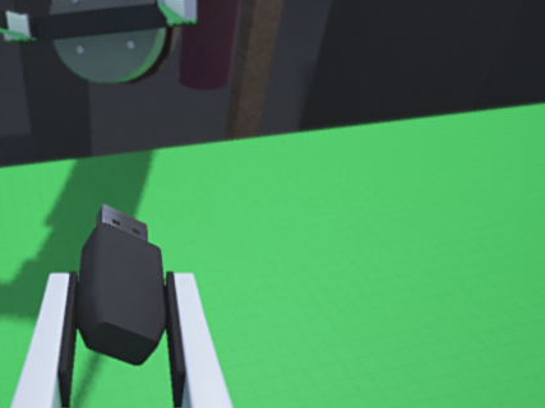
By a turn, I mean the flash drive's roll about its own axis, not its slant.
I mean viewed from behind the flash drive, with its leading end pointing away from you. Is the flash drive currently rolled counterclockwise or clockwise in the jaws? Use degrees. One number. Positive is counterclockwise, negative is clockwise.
-28.5
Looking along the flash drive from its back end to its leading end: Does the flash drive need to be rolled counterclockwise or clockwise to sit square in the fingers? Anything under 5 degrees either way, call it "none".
counterclockwise
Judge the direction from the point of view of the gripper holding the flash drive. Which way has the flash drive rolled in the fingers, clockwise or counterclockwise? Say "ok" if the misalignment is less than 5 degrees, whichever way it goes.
clockwise
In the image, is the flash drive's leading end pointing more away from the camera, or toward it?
away
